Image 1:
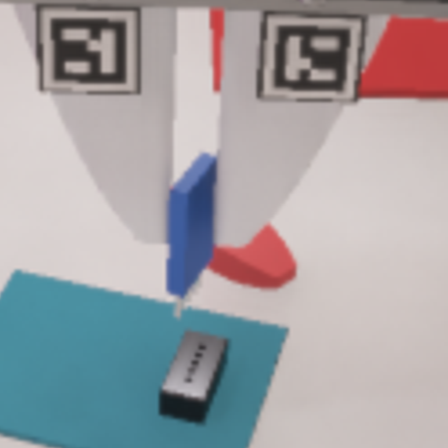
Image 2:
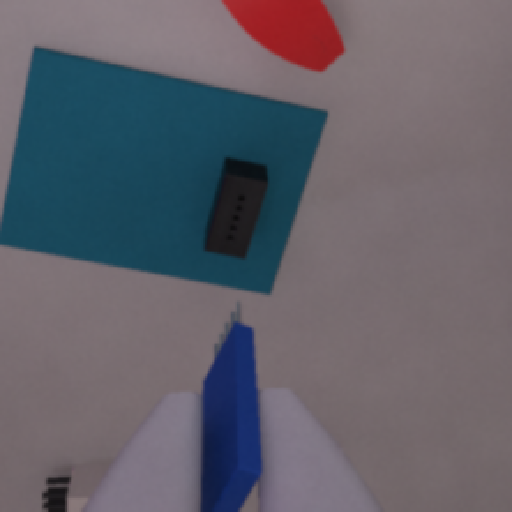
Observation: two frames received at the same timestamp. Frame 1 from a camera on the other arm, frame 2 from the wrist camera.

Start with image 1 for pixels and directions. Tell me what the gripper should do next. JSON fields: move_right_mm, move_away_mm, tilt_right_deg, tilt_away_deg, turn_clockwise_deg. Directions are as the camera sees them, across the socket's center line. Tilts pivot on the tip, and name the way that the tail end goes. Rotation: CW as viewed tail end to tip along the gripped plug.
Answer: {"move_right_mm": 1.9, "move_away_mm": 6.1, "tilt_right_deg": 0, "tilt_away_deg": 0, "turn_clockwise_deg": -10}
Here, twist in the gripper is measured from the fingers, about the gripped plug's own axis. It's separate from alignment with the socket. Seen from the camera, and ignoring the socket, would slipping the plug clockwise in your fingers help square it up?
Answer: No
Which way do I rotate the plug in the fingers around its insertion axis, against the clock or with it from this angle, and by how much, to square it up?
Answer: Against the clock, 24.2°
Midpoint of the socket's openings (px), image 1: [195, 363]
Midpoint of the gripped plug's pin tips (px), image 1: [188, 300]
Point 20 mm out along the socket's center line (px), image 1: [199, 288]
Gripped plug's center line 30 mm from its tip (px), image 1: [194, 172]
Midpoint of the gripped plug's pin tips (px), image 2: [227, 324]
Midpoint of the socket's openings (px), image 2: [235, 218]
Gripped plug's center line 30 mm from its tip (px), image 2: [229, 505]
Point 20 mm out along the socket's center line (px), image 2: [238, 287]
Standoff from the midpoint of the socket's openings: 22.1 mm
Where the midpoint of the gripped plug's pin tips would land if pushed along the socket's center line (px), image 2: [226, 243]
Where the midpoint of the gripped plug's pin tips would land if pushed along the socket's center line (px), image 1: [184, 383]
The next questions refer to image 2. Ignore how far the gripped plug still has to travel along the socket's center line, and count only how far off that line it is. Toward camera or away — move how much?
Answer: 6.1 mm toward the camera.
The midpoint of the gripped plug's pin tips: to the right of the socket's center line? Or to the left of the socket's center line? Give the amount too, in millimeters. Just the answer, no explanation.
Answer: Left, 2.1 mm
